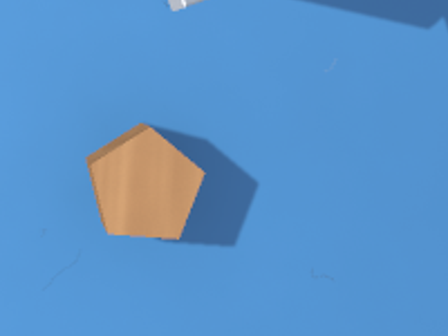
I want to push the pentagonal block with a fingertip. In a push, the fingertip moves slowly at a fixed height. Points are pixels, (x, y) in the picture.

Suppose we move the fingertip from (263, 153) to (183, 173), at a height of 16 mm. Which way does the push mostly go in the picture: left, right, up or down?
left

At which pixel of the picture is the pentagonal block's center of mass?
(141, 183)

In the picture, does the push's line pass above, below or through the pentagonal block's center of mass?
Through it

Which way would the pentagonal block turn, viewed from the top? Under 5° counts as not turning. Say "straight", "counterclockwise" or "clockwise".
straight
